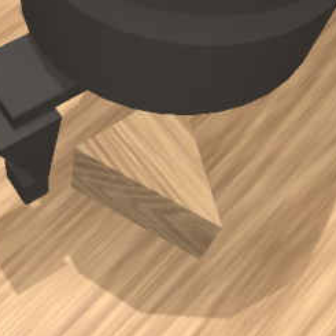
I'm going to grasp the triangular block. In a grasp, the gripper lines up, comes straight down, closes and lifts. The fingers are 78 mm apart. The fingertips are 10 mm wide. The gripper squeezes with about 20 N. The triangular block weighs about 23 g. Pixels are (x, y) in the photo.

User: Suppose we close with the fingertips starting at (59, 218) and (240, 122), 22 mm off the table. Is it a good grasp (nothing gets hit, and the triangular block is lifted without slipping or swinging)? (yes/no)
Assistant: yes
